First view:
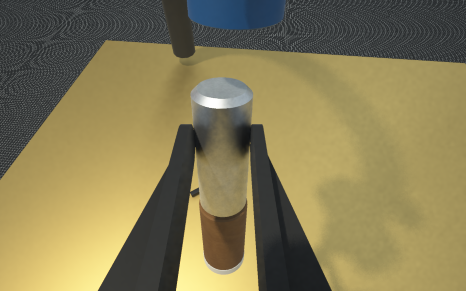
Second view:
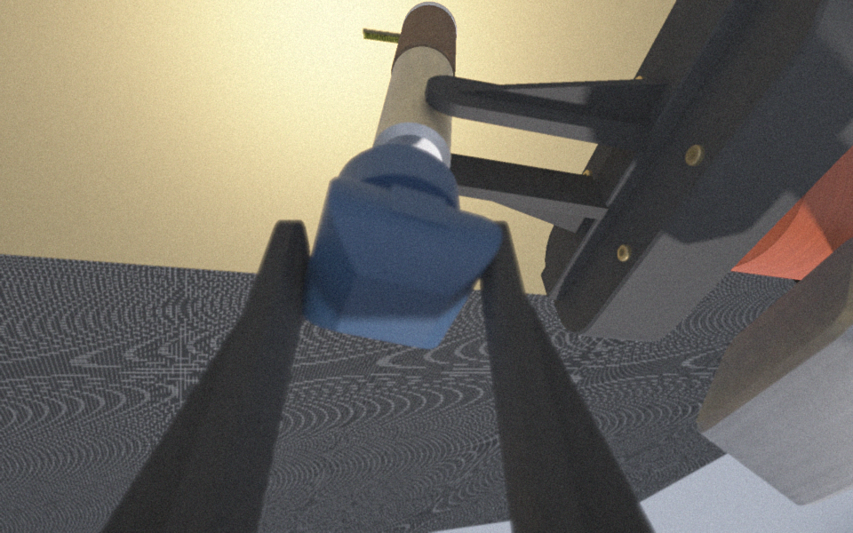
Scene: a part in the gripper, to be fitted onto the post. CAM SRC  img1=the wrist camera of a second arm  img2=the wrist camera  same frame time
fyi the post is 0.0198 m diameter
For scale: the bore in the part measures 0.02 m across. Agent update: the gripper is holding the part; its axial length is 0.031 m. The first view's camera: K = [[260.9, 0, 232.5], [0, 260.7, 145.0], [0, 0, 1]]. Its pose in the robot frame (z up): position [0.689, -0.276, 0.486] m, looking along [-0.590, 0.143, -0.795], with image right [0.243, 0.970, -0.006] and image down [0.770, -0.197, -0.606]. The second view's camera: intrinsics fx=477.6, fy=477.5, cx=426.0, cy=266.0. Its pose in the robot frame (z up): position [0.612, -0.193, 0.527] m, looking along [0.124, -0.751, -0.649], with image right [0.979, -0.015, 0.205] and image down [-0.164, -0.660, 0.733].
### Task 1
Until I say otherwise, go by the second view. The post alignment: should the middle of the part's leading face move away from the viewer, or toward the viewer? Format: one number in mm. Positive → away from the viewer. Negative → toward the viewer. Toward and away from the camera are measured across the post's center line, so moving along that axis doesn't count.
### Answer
4.1
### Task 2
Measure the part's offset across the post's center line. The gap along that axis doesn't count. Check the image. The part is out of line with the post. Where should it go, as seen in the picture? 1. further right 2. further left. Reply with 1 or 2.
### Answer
1
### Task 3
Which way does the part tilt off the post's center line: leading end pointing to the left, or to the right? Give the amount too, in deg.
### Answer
4 degrees left
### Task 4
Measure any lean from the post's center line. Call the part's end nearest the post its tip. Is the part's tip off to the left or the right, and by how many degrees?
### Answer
The left, 4°
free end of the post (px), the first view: [221, 87]
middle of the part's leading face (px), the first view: [235, 15]
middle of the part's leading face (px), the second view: [397, 197]
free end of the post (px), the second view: [410, 164]
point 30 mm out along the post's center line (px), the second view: [398, 244]
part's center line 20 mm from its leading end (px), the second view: [393, 265]
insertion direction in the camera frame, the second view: [0.05, -0.69, 0.72]
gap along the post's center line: 20.2 mm
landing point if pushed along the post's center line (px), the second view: [405, 148]
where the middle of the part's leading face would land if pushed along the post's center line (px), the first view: [234, 84]
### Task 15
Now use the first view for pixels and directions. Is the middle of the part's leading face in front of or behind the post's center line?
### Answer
behind
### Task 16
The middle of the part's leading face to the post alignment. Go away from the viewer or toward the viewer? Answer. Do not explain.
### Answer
toward
